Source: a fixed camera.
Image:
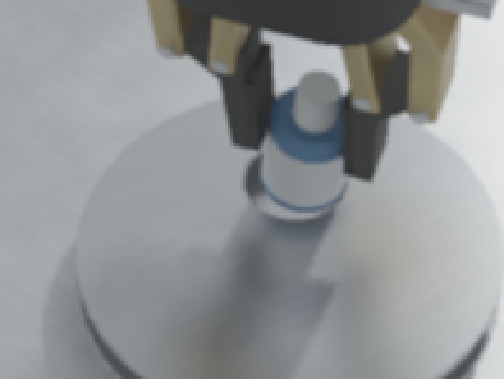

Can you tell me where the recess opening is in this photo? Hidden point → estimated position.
(295, 177)

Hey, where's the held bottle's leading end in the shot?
(302, 181)

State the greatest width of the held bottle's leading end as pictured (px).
70 px

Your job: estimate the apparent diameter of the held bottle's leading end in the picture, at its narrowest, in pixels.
57 px

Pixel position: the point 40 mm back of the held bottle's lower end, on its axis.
(317, 97)

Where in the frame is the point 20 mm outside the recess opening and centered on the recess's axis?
(296, 129)

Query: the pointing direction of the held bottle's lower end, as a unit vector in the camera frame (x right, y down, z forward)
[-0.11, 0.61, 0.78]

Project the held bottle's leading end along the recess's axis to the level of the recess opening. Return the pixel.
(301, 190)

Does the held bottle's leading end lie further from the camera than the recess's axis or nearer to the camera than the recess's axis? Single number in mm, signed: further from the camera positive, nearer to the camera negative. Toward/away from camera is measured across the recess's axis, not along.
-5

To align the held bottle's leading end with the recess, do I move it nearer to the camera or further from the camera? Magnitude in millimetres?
further, 5 mm

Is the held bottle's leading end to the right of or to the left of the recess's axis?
right

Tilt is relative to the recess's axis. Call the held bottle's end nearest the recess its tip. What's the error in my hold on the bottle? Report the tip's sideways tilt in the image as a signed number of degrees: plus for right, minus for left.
-5°

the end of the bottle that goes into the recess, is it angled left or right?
left

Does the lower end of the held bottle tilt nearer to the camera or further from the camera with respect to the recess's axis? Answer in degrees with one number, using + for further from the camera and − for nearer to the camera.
8

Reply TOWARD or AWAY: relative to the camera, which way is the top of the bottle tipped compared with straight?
TOWARD

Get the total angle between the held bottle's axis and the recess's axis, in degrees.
10 degrees
